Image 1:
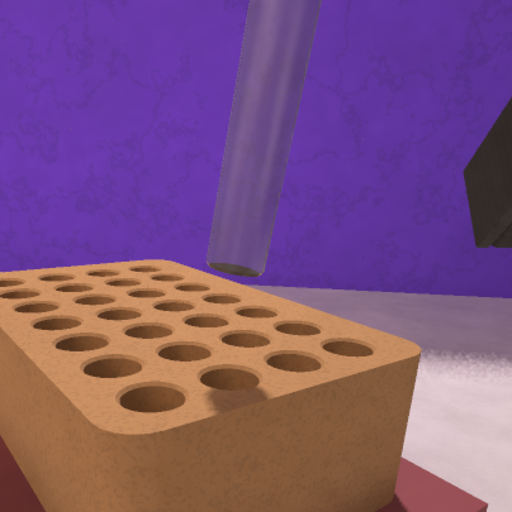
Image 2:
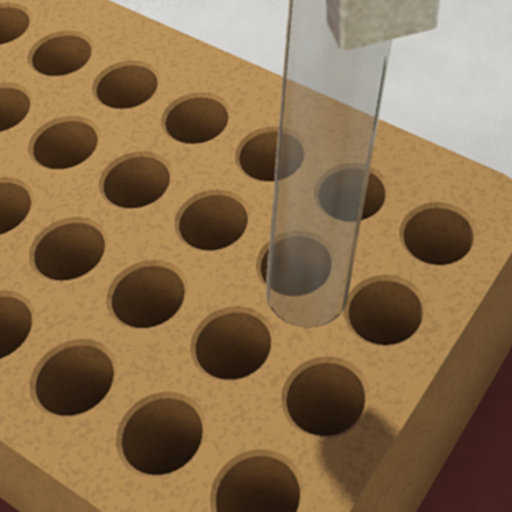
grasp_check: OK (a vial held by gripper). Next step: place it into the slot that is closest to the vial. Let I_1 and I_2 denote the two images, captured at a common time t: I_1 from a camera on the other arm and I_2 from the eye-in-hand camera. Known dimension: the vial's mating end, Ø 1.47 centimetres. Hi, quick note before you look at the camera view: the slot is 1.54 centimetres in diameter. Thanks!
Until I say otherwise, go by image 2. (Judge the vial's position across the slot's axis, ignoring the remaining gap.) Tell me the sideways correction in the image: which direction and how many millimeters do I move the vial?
Right, 1 mm
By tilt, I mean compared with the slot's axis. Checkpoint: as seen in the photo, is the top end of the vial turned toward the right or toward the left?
right
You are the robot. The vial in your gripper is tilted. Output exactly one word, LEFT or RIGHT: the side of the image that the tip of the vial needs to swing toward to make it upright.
RIGHT
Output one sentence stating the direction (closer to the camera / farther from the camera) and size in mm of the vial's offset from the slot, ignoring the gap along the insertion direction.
The vial is 6 mm farther from the camera.
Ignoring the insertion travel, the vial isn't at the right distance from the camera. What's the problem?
It's too far from the camera.
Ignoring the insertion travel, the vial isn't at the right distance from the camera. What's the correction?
Bring it closer to the camera.
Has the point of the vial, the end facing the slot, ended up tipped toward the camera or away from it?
Toward the camera
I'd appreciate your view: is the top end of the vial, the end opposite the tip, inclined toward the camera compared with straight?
No
